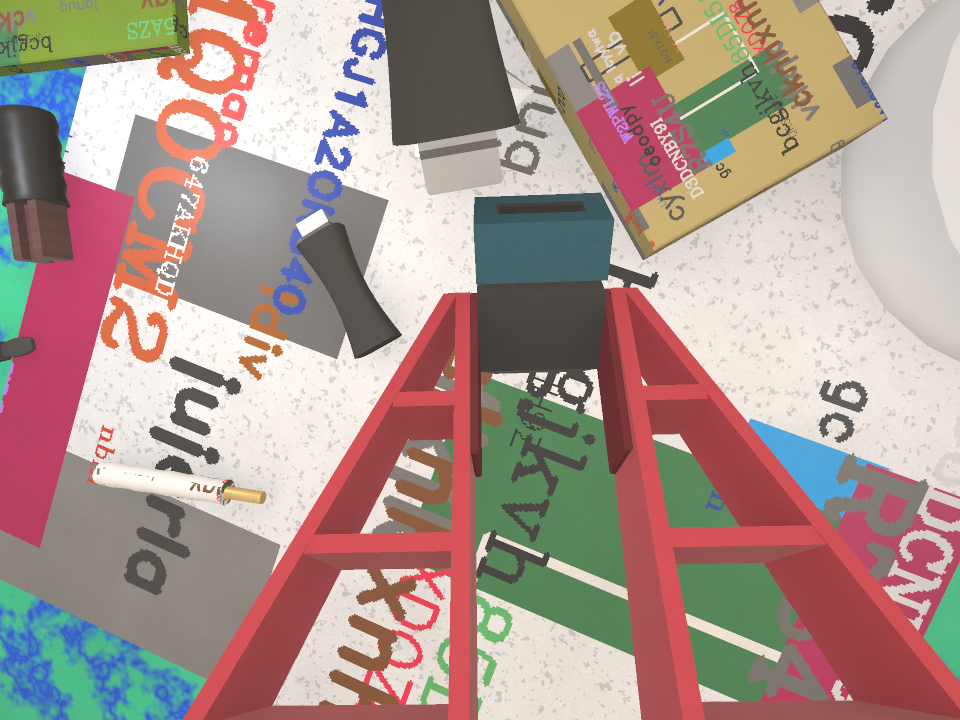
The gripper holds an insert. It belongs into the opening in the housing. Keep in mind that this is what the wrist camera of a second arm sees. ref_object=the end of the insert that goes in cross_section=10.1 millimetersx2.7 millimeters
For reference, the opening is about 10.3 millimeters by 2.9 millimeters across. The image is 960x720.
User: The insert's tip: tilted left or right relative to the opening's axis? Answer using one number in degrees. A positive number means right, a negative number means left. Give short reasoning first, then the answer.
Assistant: Tip at (464, 187)
10 mm back along its center line: (451, 106)
If it were straight, that would be at (460, 107)
The difference has a component of 9.2 px left
At about 8.01 px/mm, that's 9.2 / 8.01 = 1.1 mm
Its tail end leans asin(1.1 / 10) = 6° that way, so its tip points right
Answer: 6
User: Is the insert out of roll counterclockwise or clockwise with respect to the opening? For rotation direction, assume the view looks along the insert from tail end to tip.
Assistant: counterclockwise
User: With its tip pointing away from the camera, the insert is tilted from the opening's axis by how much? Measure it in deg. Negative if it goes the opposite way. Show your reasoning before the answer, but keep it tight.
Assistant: If it were straight, the insert would be seen about 72° from end-on
It's seen about 78° from end-on
Its tail end leans 78 - 72 = 6° farther from the camera, so its tip points closer to the camera
Answer: -6
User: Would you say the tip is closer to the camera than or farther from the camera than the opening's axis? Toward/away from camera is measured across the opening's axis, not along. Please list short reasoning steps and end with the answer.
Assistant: Tip at (464, 187), opening at (540, 207)
Gap along the axis ≈ 0.8 mm
Pushed straight in, it lands at (465, 193)
Its miss has a component of 16.5 px farther from the camera
Scale that way ≈ 2.71 px/mm
Offset = 16.5 / 2.71 = 6.1 mm
Answer: farther
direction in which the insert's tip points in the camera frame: [0.15, 0.86, 0.49]
